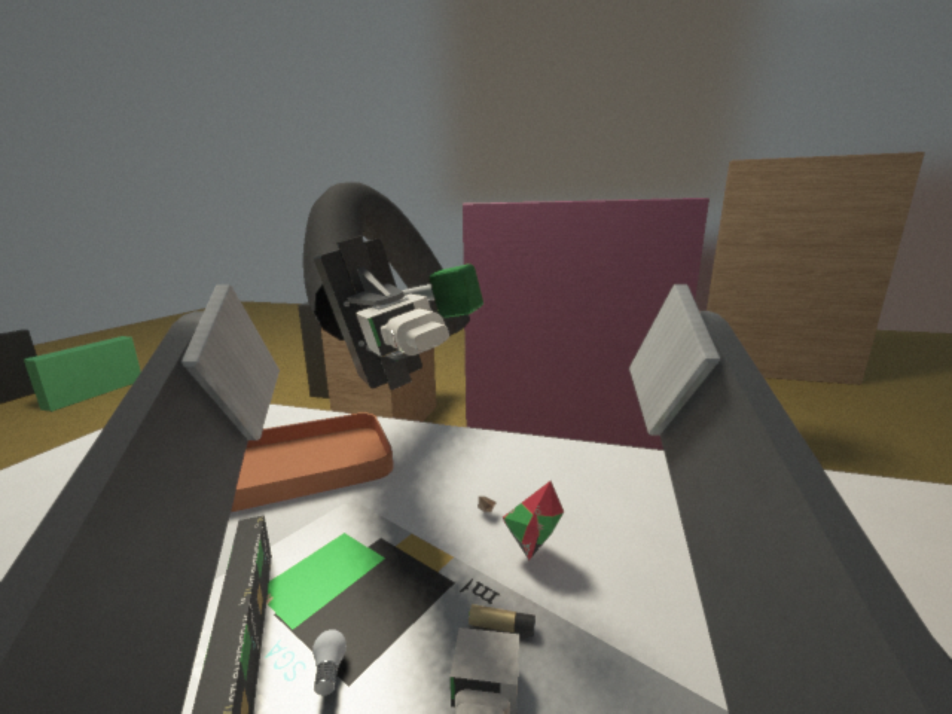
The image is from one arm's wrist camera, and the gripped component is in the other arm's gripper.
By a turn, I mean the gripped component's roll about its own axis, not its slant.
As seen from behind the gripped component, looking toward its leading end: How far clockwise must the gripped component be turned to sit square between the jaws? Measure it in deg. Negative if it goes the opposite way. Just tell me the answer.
0
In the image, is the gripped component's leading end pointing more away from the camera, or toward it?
Toward
